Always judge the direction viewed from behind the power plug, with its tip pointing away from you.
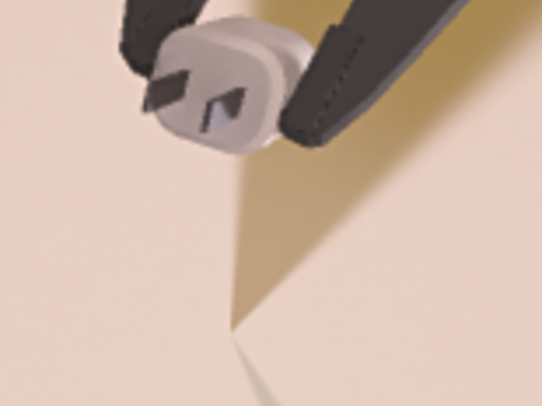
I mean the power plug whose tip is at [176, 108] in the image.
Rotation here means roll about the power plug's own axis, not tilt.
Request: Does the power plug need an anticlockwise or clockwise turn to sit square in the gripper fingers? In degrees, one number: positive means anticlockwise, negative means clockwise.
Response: 5
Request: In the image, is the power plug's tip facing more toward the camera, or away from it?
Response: toward
